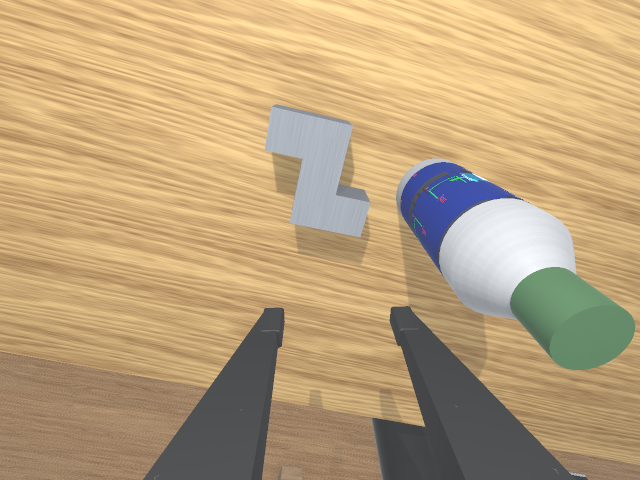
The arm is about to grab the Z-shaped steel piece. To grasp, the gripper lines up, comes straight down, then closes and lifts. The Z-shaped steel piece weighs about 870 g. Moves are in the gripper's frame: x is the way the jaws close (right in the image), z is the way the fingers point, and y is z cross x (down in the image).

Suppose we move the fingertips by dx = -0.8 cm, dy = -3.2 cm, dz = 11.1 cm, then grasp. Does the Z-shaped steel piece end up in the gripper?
Yes
